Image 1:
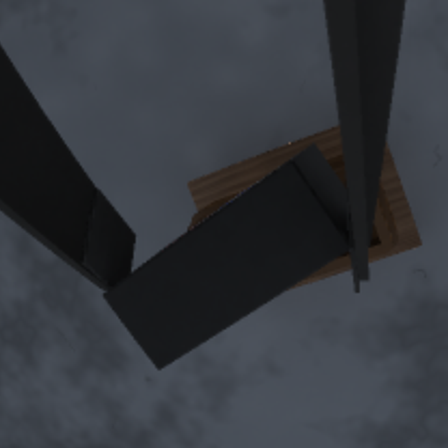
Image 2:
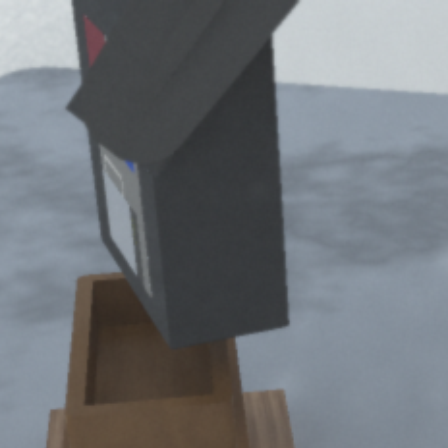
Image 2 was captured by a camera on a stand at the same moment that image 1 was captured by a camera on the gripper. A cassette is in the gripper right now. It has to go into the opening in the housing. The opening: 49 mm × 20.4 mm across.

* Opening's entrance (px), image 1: [287, 238]
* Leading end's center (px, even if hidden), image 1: [261, 222]
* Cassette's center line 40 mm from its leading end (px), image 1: [228, 262]
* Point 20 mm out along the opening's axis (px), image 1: [276, 257]
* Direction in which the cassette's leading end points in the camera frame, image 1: [0.05, -0.19, 0.98]
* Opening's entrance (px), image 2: [148, 332]
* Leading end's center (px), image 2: [189, 282]
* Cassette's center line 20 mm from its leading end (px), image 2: [178, 170]
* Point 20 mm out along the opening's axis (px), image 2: [136, 223]
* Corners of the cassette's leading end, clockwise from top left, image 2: [105, 242], [202, 225], [285, 327], [173, 349]
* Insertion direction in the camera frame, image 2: [0.06, 0.86, 0.50]
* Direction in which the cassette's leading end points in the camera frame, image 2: [0.06, 0.86, 0.51]
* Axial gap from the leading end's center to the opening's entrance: 7.2 mm
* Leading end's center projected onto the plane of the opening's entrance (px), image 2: [192, 320]
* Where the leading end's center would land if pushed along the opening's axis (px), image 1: [266, 217]

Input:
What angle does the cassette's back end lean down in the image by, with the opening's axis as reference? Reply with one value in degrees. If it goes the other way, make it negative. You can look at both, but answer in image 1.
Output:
0

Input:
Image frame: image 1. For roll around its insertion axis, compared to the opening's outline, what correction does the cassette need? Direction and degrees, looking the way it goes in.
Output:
Clockwise 14°

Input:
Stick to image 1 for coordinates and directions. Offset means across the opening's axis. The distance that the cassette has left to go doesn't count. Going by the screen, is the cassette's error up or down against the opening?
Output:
The error is up on the screen.

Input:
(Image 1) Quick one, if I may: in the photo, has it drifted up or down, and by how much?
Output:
Up, 6.0 mm

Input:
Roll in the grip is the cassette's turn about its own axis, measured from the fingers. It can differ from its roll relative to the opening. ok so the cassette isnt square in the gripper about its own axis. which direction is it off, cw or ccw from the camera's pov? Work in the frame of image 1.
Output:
ccw

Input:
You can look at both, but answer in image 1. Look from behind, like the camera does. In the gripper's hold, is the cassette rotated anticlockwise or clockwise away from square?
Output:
It's rotated anticlockwise by 30 degrees.
